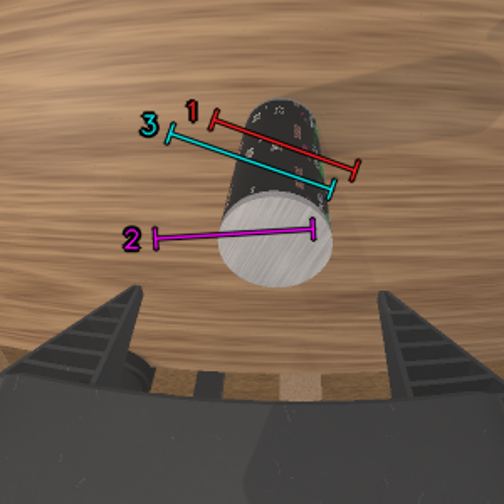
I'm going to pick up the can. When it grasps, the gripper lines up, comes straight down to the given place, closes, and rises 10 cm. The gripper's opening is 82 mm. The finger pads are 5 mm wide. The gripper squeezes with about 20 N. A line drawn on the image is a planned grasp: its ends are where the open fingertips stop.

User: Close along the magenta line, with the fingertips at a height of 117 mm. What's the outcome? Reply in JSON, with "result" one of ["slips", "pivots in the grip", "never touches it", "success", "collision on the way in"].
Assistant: {"result": "collision on the way in"}
